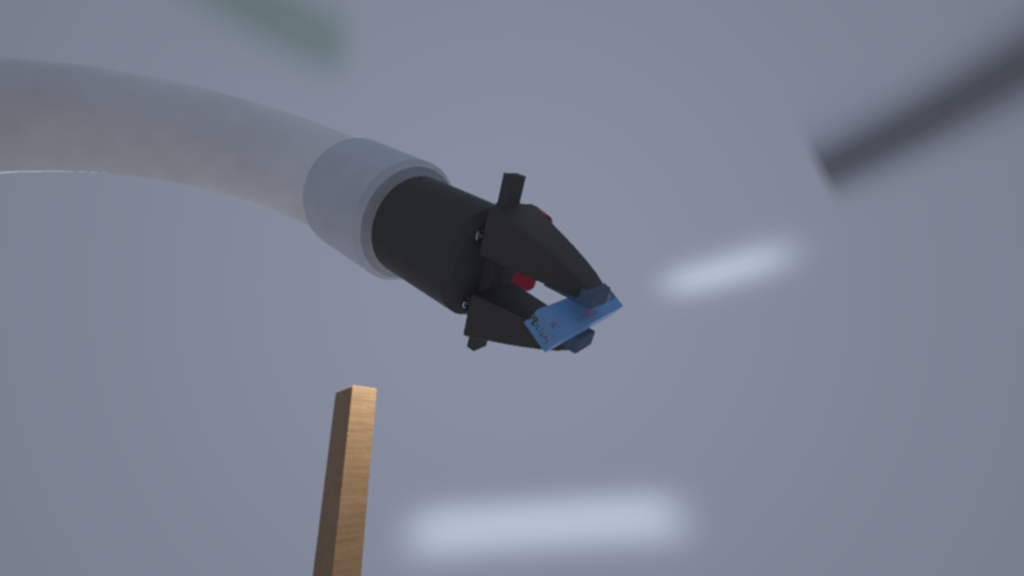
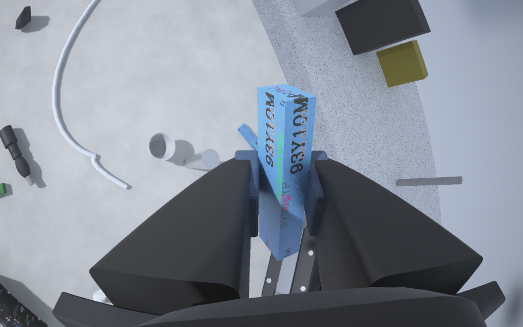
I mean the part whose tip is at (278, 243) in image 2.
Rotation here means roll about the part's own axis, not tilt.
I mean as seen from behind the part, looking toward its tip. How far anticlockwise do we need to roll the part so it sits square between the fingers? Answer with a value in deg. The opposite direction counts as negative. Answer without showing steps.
-28
